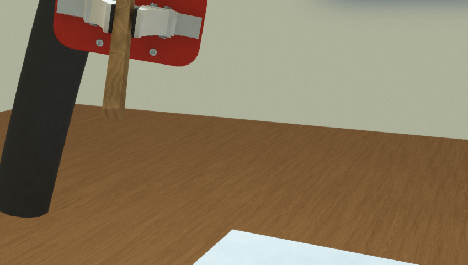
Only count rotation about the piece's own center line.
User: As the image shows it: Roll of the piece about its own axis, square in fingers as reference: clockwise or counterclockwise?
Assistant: counterclockwise
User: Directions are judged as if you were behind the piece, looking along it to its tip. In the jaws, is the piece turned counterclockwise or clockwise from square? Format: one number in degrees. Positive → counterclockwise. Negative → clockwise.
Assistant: -16
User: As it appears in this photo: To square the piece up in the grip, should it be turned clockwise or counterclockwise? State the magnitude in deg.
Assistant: clockwise, 16°
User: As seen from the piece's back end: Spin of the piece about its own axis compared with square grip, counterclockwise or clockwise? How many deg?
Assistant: clockwise, 16°
